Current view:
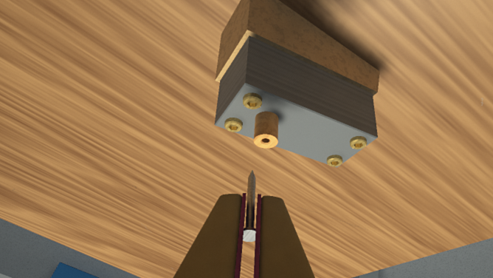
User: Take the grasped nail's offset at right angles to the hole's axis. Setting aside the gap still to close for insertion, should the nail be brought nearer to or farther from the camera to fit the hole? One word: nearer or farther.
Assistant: farther

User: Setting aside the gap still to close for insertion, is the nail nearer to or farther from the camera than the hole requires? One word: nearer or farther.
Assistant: nearer

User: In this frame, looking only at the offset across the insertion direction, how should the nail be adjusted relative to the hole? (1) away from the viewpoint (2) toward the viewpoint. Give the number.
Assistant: 1

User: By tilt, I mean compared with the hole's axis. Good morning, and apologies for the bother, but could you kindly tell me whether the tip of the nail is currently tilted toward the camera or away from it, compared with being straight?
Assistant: Away

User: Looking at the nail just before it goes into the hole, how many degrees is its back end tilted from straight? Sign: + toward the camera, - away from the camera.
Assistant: +15°

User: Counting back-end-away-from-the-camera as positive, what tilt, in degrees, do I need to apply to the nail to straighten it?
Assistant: 15 degrees

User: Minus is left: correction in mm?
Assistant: 4.1 mm

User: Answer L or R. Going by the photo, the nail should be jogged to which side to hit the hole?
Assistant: R
